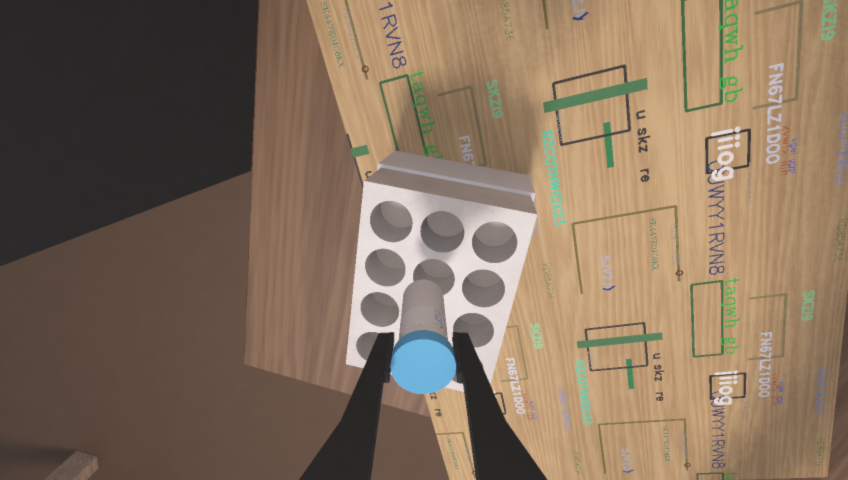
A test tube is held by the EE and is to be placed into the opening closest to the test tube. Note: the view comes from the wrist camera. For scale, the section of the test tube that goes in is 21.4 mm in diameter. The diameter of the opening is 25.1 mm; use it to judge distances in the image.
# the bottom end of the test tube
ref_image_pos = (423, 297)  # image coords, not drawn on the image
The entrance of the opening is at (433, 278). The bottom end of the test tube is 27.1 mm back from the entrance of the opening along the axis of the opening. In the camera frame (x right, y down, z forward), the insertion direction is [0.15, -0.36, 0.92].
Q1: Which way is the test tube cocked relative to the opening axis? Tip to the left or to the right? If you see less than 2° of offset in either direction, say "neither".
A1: Left
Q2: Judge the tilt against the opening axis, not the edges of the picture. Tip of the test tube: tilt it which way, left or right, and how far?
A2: 8.1° to the right
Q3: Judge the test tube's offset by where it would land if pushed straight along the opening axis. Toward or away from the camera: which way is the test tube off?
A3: Toward the camera
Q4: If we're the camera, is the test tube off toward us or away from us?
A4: toward us
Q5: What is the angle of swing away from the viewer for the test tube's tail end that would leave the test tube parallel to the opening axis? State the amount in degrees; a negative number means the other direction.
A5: 4.0
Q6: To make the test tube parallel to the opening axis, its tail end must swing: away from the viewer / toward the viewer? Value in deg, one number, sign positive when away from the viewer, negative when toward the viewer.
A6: 4.0
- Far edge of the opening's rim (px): (428, 295)
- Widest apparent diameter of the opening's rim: 42 px
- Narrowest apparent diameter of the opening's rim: 37 px
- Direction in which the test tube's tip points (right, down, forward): [0.00, -0.33, 0.94]
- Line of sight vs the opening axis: 28.1°
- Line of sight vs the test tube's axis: 28.0°
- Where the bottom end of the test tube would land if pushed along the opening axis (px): (430, 274)
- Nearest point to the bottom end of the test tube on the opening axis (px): (427, 301)
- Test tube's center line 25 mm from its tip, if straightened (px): (415, 323)
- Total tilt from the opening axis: 9.1°
